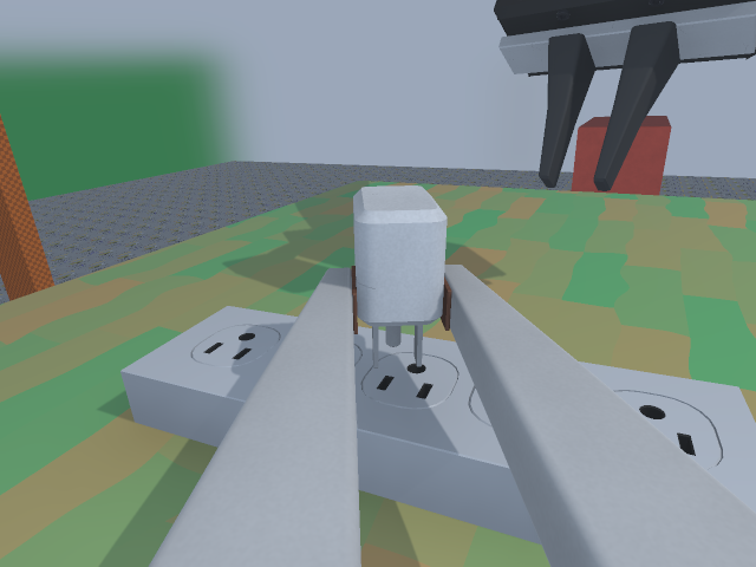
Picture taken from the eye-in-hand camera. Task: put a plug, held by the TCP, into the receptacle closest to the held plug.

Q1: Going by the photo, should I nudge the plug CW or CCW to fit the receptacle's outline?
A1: Nudge it 26.5° CW.

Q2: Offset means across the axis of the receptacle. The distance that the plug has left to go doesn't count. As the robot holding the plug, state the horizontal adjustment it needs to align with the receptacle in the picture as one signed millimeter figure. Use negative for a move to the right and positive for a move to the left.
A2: -4.6 mm

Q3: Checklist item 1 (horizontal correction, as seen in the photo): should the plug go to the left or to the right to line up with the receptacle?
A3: Right

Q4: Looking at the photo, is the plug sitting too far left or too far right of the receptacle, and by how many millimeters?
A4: Too far left, 4.6 mm

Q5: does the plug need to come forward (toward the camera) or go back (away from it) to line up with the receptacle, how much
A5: forward, 1.7 mm

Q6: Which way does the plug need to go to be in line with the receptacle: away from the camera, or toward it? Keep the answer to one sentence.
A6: It needs to go toward the camera.

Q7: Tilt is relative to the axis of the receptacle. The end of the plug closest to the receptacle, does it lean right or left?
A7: It leans left.

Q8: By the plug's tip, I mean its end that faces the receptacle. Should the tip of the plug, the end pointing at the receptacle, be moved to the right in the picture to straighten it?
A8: Yes

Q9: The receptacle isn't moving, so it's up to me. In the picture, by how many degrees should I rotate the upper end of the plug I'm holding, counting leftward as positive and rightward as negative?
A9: 2.0°
